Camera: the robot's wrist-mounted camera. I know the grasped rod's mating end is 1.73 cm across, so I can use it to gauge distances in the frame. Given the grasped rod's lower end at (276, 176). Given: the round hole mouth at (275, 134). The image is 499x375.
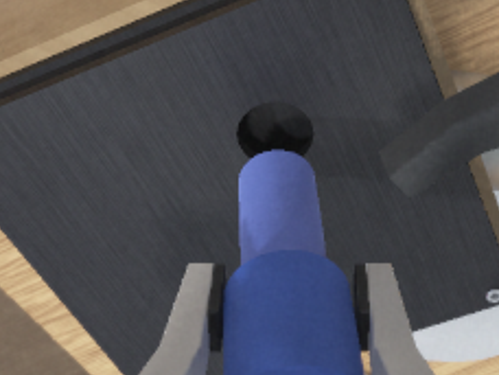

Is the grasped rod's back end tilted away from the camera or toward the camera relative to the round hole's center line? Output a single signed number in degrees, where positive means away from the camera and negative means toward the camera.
0
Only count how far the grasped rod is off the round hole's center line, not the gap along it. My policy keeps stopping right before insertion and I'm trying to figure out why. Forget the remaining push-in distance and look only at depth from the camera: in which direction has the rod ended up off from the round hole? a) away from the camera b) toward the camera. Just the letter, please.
a
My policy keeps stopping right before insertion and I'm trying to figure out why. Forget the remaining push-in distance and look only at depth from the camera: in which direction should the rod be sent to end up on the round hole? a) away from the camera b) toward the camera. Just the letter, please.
b
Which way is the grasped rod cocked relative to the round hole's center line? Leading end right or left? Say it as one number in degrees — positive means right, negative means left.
-2
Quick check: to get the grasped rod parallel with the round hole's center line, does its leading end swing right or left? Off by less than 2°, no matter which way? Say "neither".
right
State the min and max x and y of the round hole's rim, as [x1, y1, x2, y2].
[236, 101, 313, 166]
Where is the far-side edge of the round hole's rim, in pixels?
(275, 166)
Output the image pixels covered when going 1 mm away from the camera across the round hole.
3.5
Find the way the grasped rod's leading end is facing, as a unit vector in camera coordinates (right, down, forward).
[-0.08, -0.59, 0.81]
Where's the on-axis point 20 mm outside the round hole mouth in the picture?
(275, 185)
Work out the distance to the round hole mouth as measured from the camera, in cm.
19.9 cm
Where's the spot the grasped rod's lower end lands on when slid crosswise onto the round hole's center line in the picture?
(275, 167)
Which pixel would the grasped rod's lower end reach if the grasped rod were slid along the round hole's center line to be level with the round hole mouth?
(275, 144)
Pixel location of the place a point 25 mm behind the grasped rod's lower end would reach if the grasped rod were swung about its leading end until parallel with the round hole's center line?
(277, 249)
